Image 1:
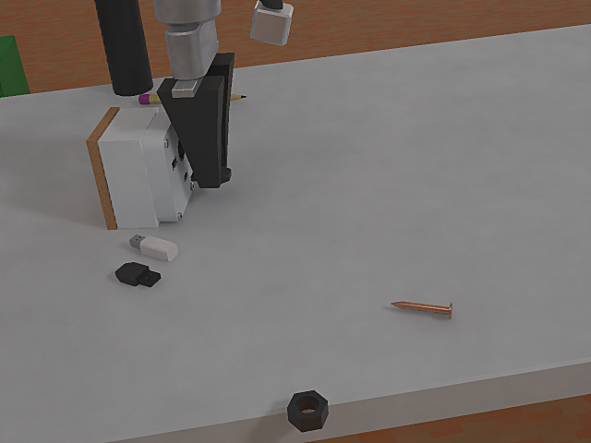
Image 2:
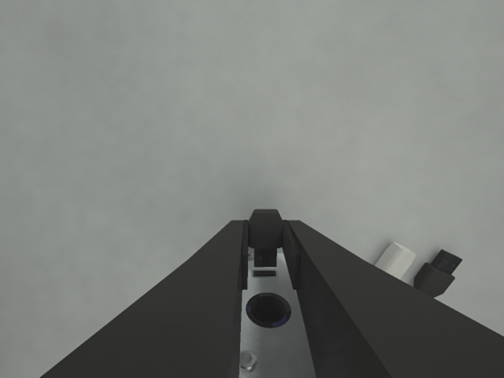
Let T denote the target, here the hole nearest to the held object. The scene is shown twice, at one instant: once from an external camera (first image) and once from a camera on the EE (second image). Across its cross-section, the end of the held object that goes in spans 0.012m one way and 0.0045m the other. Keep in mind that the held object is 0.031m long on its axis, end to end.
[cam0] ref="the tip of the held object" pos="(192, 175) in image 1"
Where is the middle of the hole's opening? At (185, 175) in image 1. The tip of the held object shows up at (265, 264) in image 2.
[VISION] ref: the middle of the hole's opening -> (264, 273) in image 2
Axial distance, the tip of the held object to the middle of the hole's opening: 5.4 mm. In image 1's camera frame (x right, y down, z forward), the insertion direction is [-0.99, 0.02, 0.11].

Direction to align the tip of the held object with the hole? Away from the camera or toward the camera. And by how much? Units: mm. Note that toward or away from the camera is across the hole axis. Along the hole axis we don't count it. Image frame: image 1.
away, 0.1 mm
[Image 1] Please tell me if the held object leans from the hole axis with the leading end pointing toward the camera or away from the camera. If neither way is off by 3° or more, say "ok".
ok
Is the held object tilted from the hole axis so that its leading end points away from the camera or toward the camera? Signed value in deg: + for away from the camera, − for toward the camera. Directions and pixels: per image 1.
0
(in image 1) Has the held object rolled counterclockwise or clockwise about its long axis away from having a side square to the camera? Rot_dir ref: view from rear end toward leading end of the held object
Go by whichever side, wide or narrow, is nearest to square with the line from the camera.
counterclockwise
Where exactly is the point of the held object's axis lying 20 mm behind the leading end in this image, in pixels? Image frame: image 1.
(216, 175)
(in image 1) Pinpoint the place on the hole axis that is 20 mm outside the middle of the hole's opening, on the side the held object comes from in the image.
(210, 175)
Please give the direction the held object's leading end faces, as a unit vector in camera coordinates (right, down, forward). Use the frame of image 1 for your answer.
[-0.99, 0.02, 0.11]
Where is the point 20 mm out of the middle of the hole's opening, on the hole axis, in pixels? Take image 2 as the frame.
(265, 240)
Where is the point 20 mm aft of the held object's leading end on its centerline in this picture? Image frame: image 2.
(265, 230)
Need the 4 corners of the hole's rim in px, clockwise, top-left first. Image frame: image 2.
(253, 270), (275, 270), (276, 276), (253, 276)
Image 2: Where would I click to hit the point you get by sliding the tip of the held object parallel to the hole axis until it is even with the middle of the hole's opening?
(265, 273)
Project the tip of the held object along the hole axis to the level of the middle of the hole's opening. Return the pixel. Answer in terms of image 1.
(185, 175)
